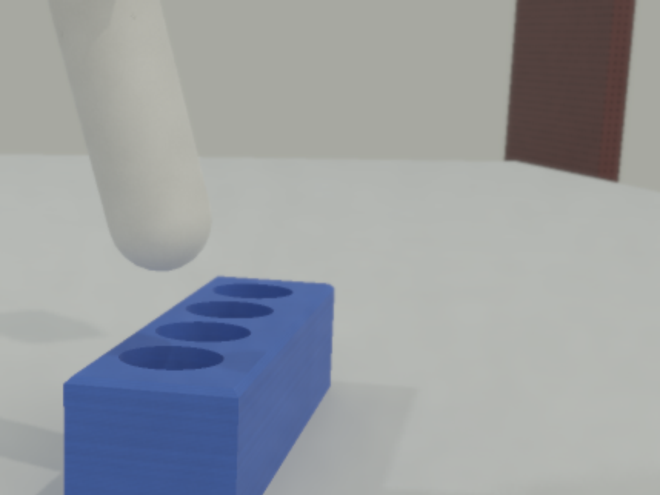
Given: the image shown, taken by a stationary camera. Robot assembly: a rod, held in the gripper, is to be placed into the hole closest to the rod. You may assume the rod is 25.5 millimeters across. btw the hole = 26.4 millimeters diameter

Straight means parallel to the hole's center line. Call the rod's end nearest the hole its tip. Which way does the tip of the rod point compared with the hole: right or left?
Right
